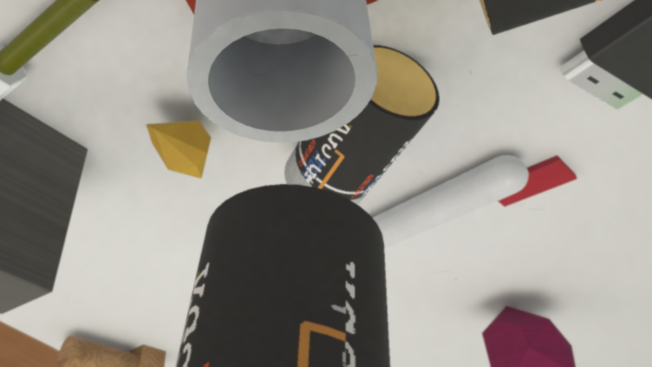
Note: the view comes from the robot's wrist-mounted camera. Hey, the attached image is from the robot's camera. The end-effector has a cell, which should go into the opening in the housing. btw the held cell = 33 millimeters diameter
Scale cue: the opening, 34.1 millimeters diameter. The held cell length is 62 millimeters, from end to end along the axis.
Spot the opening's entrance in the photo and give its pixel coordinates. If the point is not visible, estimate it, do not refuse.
(281, 84)
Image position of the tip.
(293, 242)
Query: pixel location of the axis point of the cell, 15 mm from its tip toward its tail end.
(287, 314)
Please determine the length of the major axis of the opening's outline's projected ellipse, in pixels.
147
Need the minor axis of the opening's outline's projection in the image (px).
102
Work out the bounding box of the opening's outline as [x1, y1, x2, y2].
[208, 28, 355, 131]
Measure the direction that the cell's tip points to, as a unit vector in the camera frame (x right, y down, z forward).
[0.13, -0.67, 0.73]
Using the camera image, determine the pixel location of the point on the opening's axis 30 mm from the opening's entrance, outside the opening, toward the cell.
(282, 193)
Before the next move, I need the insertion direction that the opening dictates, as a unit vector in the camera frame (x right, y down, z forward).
[0.03, -0.77, 0.64]
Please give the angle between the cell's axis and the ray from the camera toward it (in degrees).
53
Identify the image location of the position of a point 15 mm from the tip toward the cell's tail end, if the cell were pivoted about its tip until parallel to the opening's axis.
(295, 320)
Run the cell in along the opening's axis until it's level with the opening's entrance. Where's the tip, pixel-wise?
(289, 83)
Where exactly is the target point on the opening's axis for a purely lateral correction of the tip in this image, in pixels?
(283, 244)
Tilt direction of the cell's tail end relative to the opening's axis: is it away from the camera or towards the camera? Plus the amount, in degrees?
8° towards
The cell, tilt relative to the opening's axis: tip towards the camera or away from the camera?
Away
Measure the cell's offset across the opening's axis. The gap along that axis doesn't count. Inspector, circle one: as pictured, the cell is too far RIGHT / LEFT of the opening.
Right
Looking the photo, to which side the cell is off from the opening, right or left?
Right
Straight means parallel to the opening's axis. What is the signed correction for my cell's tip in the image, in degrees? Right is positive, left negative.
-5°
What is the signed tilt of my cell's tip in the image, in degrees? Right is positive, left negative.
5°
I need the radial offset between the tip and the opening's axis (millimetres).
2.0
